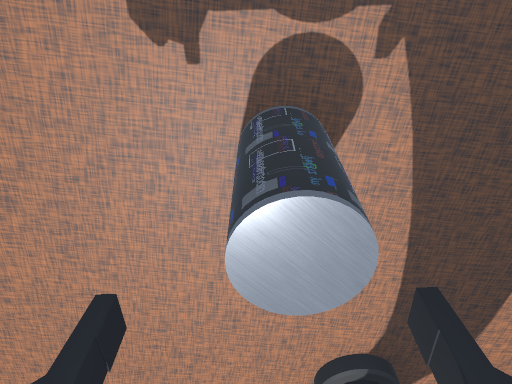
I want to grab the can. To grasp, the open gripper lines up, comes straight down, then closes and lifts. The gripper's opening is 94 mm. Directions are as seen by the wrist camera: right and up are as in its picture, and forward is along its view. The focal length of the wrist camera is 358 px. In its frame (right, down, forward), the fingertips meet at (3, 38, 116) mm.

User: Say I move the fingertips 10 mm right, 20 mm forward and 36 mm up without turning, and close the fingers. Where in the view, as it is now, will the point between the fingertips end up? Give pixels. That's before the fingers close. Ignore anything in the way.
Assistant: (290, 197)

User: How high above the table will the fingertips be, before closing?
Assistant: 124 mm

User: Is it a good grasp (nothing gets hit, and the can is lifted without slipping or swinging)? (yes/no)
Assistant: no
